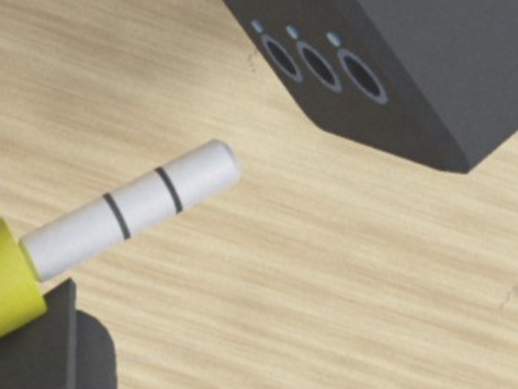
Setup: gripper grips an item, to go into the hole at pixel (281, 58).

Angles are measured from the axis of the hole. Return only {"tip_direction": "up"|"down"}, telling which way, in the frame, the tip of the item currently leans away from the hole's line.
{"tip_direction": "down"}

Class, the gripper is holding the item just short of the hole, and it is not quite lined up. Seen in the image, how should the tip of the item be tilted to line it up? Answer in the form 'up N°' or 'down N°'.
up 12°

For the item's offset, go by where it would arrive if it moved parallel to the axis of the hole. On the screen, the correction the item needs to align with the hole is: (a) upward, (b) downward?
(a) upward

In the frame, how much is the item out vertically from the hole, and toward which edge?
6 mm, toward the bottom edge

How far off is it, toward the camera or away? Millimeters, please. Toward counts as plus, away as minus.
+21 mm

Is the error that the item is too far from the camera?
No
